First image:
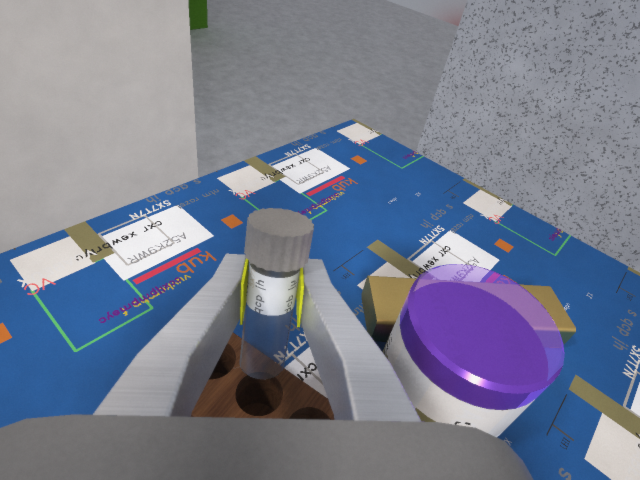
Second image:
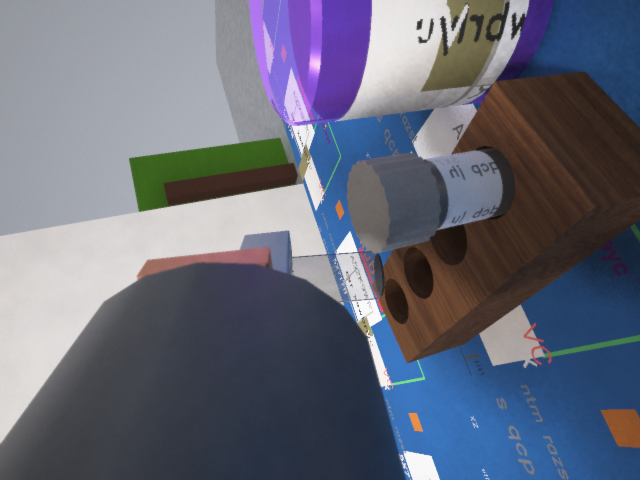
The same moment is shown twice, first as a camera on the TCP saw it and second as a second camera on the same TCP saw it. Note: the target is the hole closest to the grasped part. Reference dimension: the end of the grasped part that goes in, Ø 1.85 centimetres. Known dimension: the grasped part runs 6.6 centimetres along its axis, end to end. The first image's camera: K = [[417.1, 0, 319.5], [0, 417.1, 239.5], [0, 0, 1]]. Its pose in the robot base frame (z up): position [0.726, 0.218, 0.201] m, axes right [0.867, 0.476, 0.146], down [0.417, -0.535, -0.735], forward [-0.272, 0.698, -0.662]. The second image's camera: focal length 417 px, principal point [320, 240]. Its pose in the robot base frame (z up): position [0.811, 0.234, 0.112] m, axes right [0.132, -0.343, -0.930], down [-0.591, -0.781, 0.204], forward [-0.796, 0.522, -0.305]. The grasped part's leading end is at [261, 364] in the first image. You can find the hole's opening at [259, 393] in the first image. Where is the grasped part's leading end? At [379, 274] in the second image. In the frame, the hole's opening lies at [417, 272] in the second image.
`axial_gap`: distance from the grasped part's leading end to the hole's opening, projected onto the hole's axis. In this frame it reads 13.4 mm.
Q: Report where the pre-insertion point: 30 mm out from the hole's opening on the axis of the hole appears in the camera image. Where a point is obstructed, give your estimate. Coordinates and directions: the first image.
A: [263, 354]
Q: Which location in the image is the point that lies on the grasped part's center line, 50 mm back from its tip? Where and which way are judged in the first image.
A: [275, 260]
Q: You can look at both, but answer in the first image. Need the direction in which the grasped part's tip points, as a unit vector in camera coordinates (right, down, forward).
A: [-0.16, 0.88, 0.44]
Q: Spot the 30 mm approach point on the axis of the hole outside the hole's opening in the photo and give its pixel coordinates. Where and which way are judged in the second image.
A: [345, 292]
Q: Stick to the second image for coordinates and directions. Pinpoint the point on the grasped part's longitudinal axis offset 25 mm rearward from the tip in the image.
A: [313, 279]
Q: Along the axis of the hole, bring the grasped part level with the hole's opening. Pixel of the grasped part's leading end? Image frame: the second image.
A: [409, 266]
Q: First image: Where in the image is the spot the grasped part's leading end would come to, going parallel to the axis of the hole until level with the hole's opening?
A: [260, 380]
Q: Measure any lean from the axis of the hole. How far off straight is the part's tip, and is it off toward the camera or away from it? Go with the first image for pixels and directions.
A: 15.3°, toward the camera
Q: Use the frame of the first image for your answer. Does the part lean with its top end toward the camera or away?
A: away
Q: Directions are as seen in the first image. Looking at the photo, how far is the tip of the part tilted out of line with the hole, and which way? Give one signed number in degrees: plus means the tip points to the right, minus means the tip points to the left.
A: -1.5°
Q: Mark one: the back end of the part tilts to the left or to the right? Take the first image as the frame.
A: right
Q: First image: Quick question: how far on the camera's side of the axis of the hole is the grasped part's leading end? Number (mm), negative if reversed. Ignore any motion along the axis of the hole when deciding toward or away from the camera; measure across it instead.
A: -5.7
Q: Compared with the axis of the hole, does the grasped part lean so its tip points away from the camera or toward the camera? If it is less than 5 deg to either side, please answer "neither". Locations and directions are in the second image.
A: Toward
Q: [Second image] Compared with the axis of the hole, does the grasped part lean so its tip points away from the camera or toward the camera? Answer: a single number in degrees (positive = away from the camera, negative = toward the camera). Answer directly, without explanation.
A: -11.8
